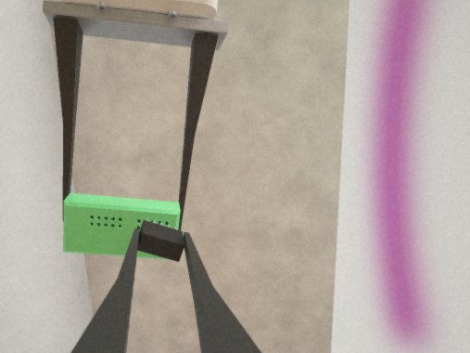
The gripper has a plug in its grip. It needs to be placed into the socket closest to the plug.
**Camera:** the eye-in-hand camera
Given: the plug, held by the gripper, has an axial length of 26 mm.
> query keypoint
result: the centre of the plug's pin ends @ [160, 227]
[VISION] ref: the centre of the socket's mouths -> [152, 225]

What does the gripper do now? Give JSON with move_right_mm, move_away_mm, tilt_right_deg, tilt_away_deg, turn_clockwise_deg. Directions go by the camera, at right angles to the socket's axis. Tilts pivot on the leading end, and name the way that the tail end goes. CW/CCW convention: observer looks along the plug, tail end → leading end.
{"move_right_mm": -3.7, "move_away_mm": 2.5, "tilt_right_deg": 0, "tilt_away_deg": 2, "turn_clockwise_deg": -12}
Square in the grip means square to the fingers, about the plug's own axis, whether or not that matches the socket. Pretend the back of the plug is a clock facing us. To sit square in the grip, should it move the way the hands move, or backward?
It should move backward, 12°.
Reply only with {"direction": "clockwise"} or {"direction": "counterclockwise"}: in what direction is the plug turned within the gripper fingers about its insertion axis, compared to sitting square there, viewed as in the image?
{"direction": "clockwise"}
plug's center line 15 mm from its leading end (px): [160, 238]
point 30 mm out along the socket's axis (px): [151, 251]
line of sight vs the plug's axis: 19°
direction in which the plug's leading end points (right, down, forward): [-0.04, -0.30, 0.95]
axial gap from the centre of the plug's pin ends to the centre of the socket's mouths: 8.6 mm
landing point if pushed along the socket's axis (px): [159, 220]
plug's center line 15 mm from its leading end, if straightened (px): [160, 239]
